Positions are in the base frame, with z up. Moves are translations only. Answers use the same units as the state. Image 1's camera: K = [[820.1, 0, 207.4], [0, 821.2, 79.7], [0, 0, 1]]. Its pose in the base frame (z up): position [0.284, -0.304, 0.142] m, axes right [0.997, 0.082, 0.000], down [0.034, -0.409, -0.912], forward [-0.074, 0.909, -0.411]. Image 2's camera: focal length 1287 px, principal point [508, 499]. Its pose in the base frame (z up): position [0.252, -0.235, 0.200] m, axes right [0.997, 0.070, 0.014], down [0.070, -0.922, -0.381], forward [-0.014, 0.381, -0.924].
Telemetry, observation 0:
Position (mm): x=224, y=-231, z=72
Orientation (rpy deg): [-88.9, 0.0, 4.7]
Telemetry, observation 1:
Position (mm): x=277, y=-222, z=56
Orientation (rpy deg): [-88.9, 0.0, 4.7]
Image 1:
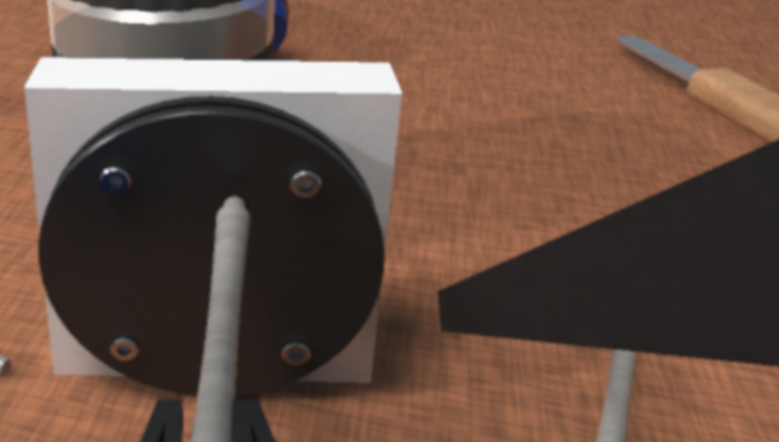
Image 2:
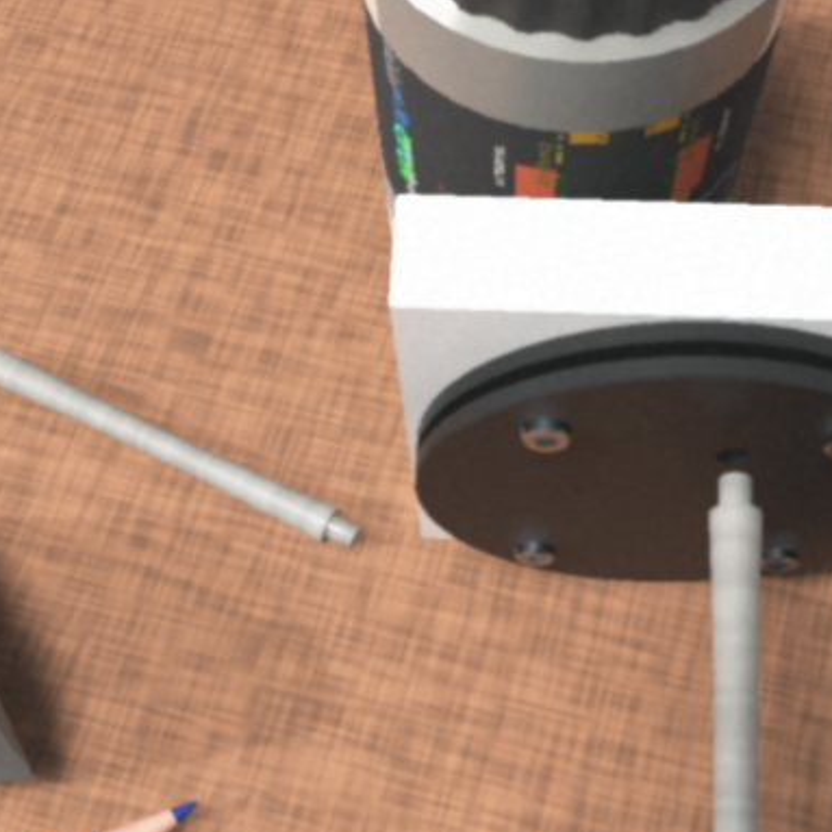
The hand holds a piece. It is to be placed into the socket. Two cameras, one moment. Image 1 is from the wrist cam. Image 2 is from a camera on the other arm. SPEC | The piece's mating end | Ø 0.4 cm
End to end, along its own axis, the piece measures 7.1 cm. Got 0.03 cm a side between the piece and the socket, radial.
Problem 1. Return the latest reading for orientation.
[-88.9, 0.0, 4.7]
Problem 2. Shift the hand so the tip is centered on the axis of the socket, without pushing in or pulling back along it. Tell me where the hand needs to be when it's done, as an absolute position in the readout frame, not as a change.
x=278, y=-222, z=52
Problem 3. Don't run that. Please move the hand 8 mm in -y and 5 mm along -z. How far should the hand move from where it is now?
x=0, y=-8, z=-5
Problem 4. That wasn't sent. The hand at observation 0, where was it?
x=224, y=-231, z=72
